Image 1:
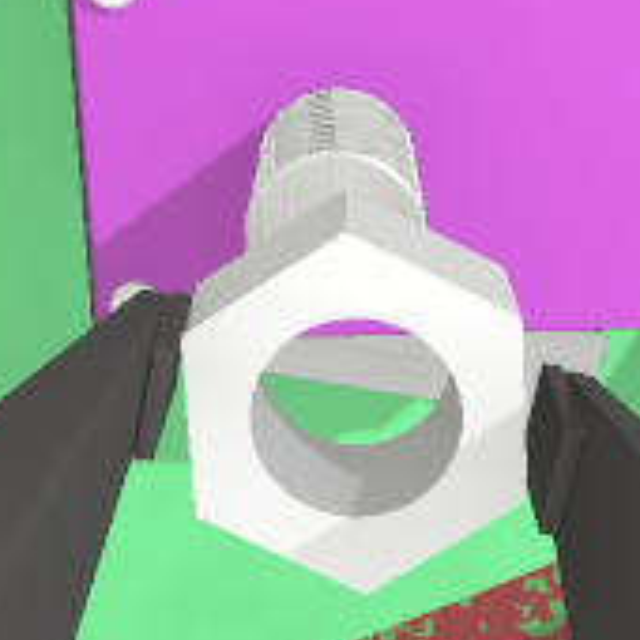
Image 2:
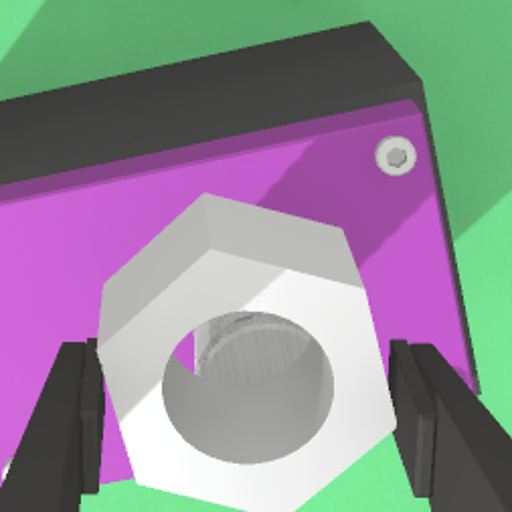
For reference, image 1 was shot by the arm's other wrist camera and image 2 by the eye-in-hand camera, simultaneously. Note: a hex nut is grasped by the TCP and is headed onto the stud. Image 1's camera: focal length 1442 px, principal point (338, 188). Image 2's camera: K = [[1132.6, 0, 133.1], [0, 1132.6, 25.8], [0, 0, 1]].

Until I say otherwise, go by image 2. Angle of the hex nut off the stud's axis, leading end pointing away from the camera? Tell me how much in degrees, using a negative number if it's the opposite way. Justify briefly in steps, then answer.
If it were straight, the hex nut would be seen about 26° from end-on
It's seen about 29° from end-on
Its rear end leans 29 - 26 = 3° away from the camera, so its leading end points towards the camera
Answer: -3
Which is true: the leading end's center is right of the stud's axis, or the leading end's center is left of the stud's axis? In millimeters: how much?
2.6 mm left
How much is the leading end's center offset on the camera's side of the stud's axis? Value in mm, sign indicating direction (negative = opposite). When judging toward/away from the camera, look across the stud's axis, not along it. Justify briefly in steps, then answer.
Image 2: leading end at (238, 317), stud at (268, 390)
Image 1: leading end at (355, 356), stud at (337, 239)
Let g be the gap along the axis, d the offset away from image 2's camera, and s the offset to the right in image 2
s ≈ -2.6 mm
In image 2 it looks -9.6 mm out along the axis: 0.49 g + 0.87 d + 0.01 s = -9.6
In image 1 it looks 12.5 mm out along the axis: 0.32 g - 0.95 d - 0.03 s = 12.5
Solving: g = 2.3 mm, d = -12.3 mm
Answer: 12.3
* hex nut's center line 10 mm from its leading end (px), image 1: (355, 391)
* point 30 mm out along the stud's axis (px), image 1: (334, 350)
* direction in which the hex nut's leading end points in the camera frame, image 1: [0.01, -0.24, 0.97]
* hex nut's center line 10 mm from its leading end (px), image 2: (243, 357)
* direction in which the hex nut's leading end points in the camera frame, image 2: [0.02, -0.24, 0.97]
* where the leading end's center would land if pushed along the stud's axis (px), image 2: (237, 309)
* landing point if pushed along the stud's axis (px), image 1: (355, 348)
